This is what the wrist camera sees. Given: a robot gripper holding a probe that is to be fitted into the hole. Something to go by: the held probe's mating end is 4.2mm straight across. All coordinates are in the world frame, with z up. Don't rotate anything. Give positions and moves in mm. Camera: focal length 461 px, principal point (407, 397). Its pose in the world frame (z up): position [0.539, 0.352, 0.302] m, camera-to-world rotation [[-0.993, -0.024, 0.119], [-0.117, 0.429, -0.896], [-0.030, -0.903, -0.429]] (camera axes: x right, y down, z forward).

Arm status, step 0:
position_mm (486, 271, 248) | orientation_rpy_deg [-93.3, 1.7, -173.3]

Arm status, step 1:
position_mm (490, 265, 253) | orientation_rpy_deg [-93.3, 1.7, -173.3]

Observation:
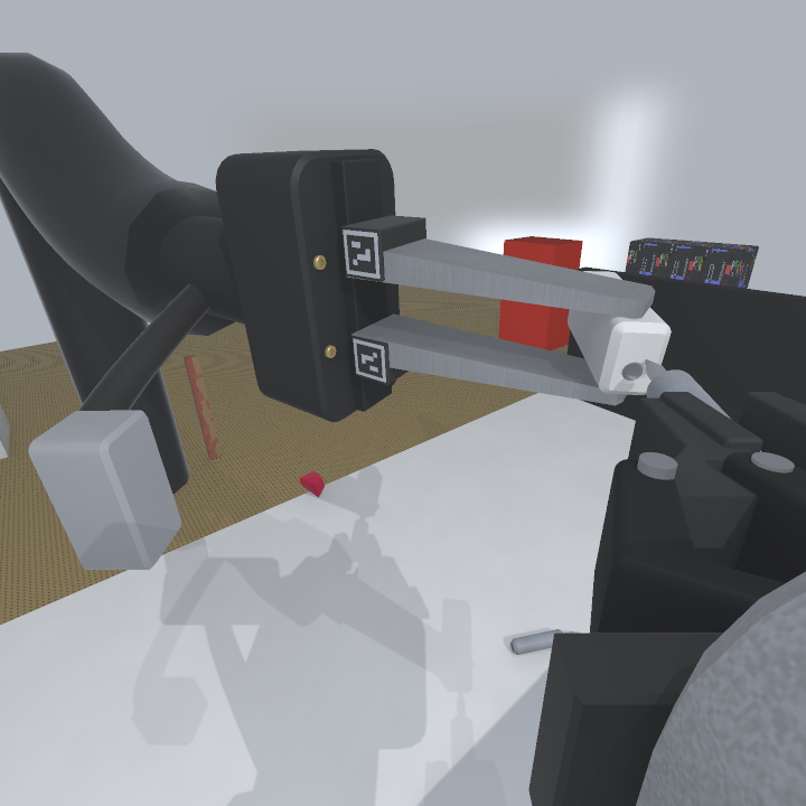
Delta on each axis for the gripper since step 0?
(4, -6, 5)
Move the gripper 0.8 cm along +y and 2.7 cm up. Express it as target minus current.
(0, 8, 27)
